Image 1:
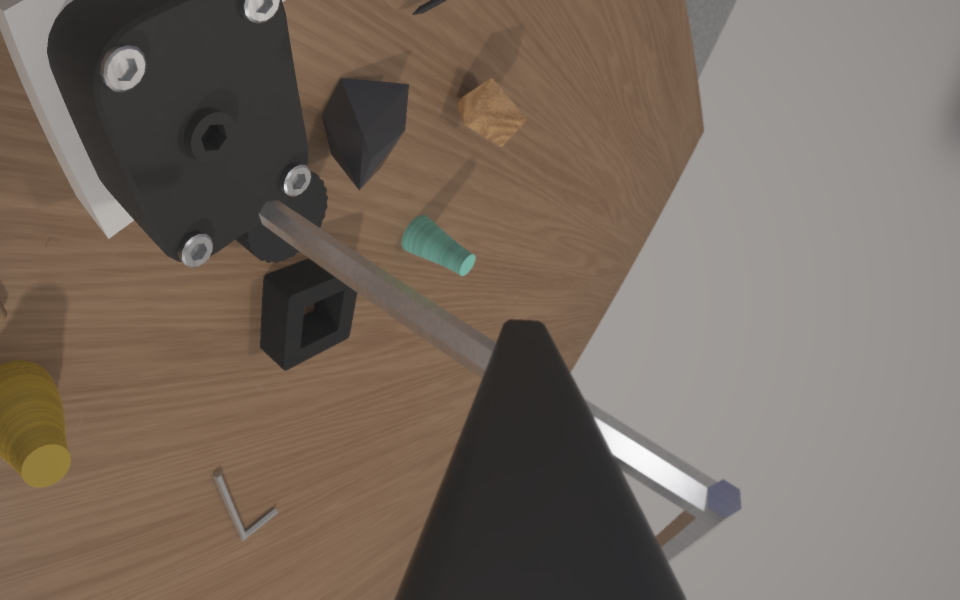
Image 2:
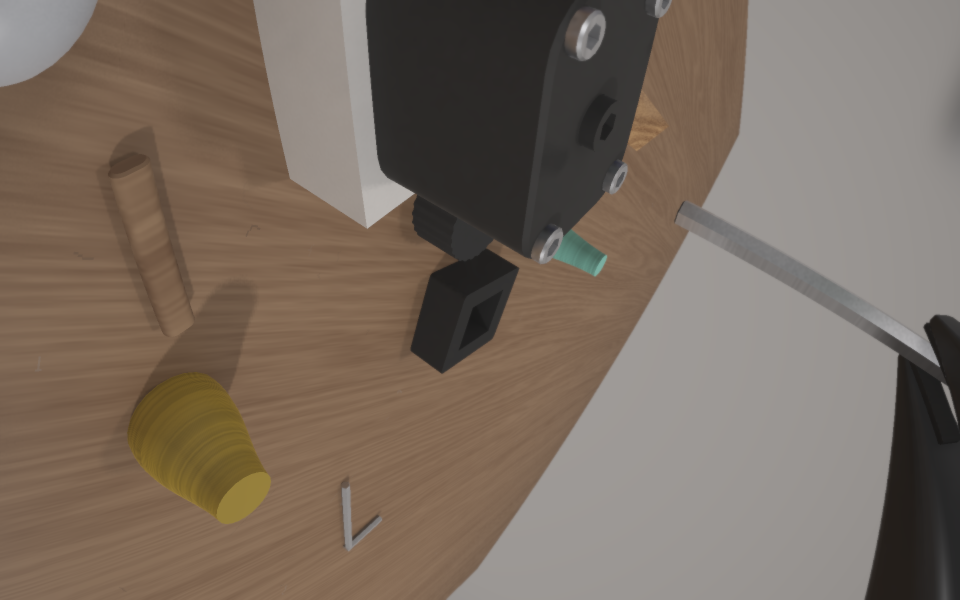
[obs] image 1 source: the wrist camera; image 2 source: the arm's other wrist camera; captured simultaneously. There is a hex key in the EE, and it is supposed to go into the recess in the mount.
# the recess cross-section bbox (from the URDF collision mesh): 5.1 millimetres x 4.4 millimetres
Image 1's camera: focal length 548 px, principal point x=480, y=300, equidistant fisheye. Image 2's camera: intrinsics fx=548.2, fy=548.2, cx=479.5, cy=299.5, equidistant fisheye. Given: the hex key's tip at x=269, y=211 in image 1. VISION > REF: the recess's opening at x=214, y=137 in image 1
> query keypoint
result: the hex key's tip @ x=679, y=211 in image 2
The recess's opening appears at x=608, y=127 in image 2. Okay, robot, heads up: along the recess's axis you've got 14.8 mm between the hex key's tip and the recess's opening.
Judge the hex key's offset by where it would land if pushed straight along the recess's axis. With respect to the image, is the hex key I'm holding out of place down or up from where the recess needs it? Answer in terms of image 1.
down
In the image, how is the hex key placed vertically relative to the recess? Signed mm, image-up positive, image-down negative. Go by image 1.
-4 mm
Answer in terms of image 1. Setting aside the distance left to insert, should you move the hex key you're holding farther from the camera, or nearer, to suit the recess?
Nearer
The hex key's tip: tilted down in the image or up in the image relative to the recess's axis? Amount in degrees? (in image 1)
down, 1 deg
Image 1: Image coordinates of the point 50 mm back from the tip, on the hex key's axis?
x=551, y=401
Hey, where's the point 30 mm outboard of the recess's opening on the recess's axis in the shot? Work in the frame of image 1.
x=331, y=216
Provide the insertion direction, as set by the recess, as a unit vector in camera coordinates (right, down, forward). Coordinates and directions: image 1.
[-0.79, -0.51, 0.36]
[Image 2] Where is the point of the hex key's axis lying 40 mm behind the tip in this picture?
x=906, y=342
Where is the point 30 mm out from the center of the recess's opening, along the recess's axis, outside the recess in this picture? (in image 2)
x=789, y=223
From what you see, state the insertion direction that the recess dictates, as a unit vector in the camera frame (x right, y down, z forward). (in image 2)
[-0.79, -0.51, 0.36]
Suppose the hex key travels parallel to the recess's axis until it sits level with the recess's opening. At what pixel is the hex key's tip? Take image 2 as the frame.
x=596, y=166
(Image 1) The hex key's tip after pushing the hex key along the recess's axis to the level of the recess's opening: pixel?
x=219, y=175
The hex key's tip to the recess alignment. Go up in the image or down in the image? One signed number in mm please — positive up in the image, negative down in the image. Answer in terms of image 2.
6
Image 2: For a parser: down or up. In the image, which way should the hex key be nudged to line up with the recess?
up
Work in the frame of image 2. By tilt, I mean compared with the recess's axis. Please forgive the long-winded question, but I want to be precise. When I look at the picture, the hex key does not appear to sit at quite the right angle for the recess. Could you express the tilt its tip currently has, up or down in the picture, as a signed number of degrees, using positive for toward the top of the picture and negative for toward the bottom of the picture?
-2°
